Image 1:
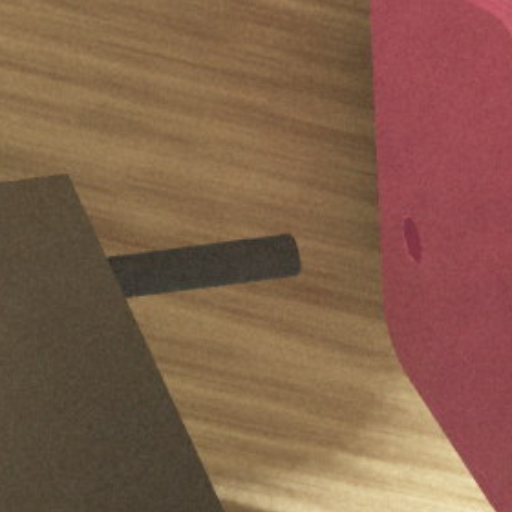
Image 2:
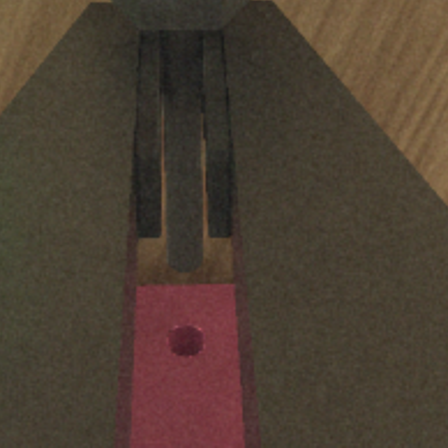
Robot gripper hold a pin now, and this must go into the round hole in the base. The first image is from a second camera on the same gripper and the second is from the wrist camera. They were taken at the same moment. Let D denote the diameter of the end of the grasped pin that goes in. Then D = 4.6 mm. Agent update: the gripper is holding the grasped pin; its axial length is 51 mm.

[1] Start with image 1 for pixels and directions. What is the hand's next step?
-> It's lined up and straight, so guide it straight in.
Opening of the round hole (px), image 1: (411, 239)
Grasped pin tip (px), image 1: (295, 254)
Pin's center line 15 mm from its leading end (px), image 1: (156, 272)
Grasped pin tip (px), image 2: (184, 259)
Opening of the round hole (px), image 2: (186, 339)
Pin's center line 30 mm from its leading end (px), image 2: (181, 47)
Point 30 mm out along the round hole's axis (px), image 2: (183, 139)
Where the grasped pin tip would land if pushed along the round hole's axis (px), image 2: (186, 339)
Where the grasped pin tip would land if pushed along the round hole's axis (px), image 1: (411, 239)
